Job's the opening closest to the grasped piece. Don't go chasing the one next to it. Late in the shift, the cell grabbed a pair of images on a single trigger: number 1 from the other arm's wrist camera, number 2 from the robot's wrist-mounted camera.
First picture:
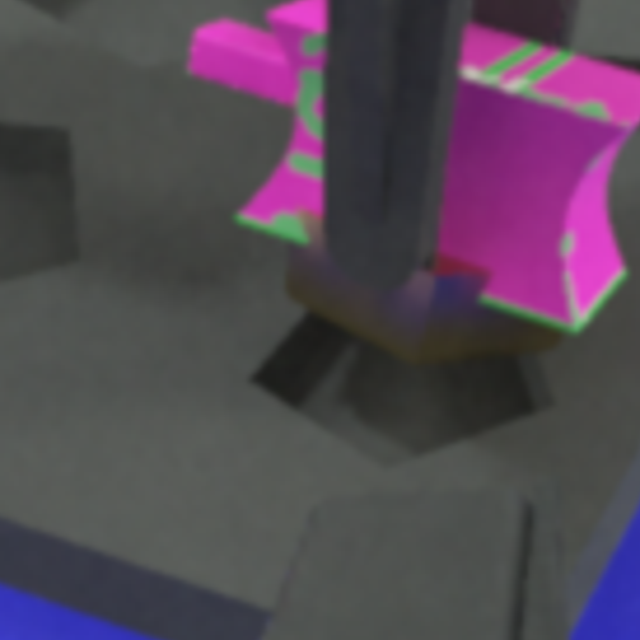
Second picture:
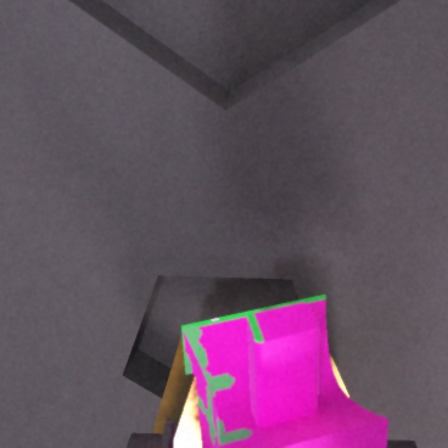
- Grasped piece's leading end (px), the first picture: (424, 308)
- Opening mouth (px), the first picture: (408, 361)
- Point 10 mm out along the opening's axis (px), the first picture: (408, 284)
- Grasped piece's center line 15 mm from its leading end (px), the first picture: (451, 173)
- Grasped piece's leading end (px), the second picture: (246, 373)
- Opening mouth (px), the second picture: (224, 351)
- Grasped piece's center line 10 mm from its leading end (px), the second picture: (264, 428)
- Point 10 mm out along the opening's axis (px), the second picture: (218, 400)
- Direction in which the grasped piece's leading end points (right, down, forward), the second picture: [-0.30, -0.41, 0.86]
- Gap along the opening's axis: 4 mm
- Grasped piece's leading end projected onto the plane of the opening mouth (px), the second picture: (248, 352)
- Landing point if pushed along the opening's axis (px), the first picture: (424, 341)

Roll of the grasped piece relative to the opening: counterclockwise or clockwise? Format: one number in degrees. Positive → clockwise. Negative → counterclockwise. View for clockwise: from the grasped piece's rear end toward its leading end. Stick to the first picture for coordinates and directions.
-3

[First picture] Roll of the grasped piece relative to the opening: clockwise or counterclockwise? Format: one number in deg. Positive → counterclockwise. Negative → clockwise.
+3

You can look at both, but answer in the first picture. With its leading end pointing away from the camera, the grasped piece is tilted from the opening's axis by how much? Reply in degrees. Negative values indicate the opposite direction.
-14

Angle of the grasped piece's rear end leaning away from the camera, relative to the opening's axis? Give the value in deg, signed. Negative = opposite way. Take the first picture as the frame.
+14

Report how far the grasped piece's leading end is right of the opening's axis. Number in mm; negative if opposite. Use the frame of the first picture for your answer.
+2

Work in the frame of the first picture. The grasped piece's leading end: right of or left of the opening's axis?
Right

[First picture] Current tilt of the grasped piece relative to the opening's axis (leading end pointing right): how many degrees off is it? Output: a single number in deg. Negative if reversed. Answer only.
-11

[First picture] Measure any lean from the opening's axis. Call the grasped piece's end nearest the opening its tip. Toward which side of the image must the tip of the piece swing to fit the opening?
Right

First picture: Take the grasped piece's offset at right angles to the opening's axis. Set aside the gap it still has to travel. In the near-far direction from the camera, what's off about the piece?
It's too far from the camera.

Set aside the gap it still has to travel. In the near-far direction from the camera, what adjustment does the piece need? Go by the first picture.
Move it nearer the camera.

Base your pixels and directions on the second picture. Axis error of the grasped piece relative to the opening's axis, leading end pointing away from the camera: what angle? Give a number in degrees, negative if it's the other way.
-2
